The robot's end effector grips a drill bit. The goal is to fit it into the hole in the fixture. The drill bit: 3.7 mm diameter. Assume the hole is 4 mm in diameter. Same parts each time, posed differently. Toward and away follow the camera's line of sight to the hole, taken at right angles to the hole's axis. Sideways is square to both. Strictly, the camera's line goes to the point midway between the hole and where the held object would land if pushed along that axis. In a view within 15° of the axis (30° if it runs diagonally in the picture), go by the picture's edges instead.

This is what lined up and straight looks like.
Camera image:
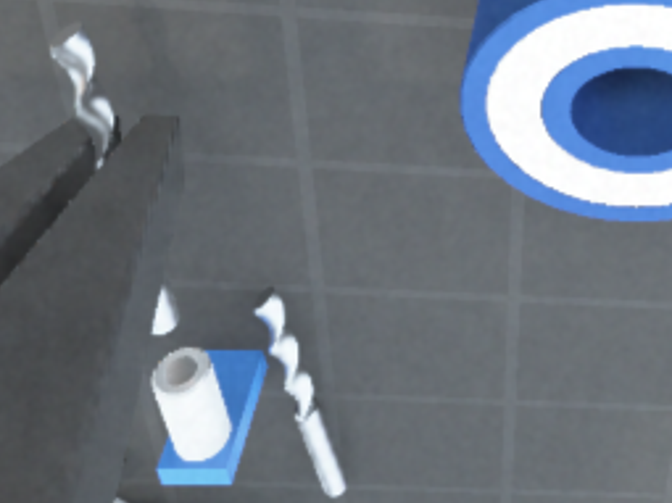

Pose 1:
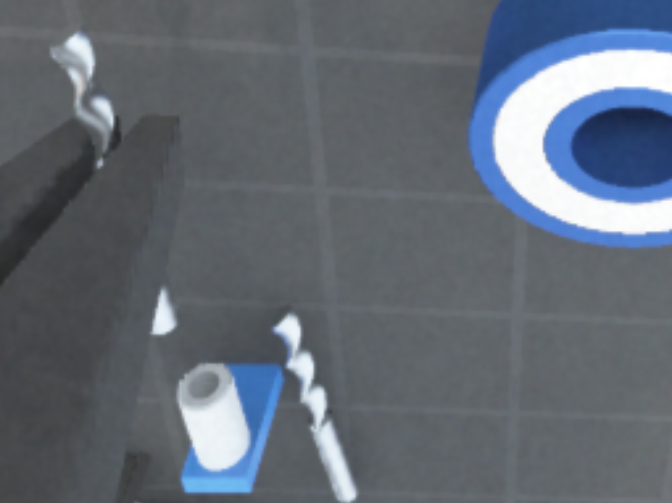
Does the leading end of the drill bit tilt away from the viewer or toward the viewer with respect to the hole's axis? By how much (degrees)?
0°
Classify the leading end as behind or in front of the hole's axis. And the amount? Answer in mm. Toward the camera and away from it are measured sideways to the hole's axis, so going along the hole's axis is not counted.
4 mm in front
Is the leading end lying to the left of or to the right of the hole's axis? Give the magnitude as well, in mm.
2 mm left
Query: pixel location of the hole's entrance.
(204, 385)
